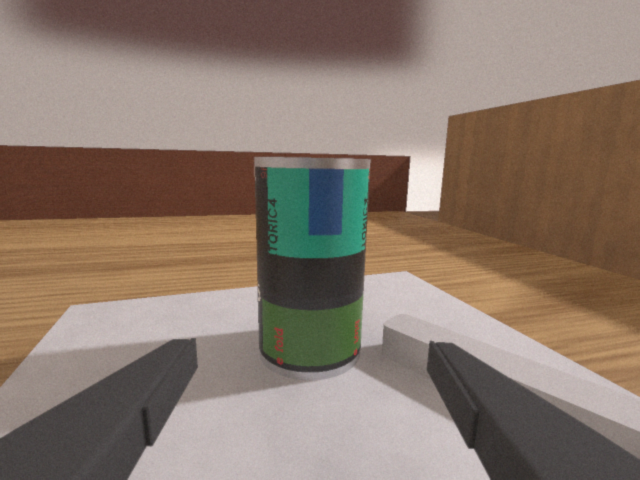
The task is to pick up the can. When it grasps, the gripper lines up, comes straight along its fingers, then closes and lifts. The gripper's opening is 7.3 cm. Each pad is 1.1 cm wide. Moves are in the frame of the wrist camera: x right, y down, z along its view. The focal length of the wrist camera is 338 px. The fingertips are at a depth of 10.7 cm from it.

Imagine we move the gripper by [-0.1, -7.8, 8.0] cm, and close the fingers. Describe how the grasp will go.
It's held firmly, and lifts cleanly.

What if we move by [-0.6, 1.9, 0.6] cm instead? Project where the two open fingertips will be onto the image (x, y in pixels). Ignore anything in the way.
[186, 404] and [403, 406]

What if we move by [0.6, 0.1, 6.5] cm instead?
[255, 311] and [398, 313]

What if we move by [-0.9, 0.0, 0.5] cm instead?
[174, 347] and [394, 349]

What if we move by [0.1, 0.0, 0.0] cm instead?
[201, 352] and [431, 355]
